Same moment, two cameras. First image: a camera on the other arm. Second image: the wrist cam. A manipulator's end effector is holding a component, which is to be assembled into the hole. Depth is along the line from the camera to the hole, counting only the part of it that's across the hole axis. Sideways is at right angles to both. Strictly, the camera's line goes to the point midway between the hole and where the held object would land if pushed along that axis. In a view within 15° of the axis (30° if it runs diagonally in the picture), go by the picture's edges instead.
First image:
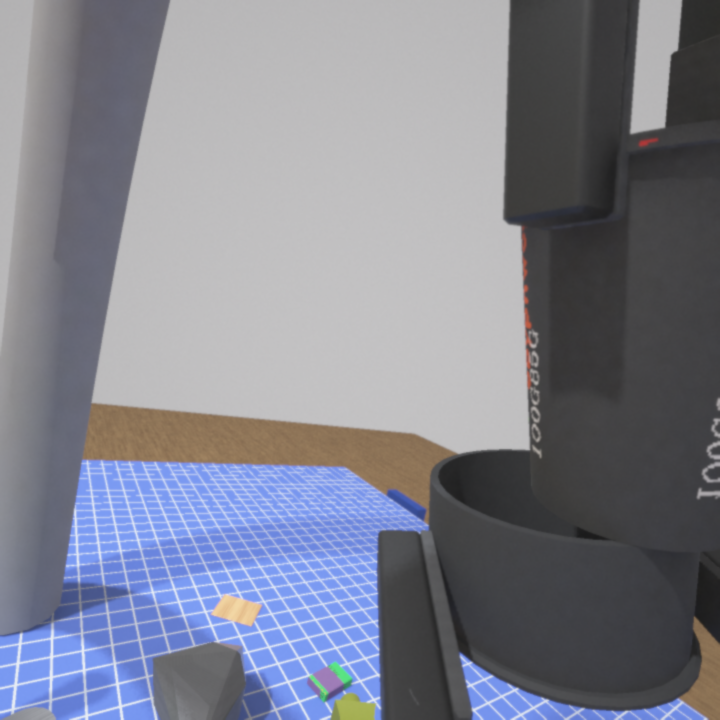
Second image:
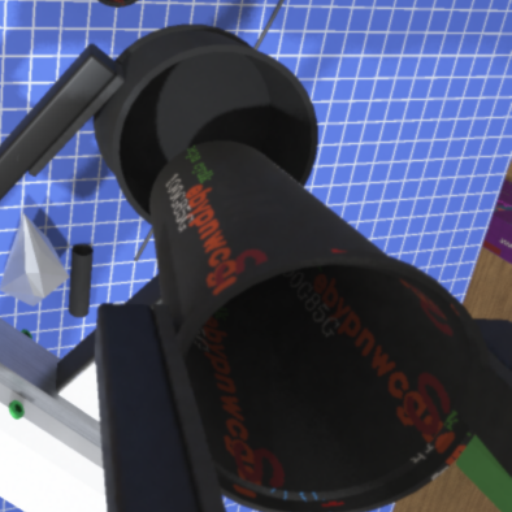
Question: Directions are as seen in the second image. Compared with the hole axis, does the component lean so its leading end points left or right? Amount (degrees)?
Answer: 4° right
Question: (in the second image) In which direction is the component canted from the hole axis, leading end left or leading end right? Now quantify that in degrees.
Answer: 4° right
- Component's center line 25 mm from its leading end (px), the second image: (252, 267)
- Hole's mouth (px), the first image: (550, 484)
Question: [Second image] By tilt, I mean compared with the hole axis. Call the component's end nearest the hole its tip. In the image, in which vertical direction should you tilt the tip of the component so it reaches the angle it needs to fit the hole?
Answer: Down
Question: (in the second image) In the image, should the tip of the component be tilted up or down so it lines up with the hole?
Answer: down
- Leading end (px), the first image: (625, 499)
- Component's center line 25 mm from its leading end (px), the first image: (639, 360)
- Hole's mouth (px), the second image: (215, 147)
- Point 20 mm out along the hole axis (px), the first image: (556, 385)
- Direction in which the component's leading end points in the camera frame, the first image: [0.01, 0.99, 0.16]
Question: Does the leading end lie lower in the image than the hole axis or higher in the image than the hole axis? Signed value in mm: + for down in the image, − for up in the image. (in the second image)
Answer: 13.3
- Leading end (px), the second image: (217, 203)
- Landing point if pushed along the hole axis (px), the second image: (215, 200)
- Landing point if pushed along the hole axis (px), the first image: (625, 506)
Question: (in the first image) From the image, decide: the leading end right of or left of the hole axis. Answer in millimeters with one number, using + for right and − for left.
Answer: 12.5
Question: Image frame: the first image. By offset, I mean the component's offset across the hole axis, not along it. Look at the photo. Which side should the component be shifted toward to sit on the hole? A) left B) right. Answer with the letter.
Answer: A
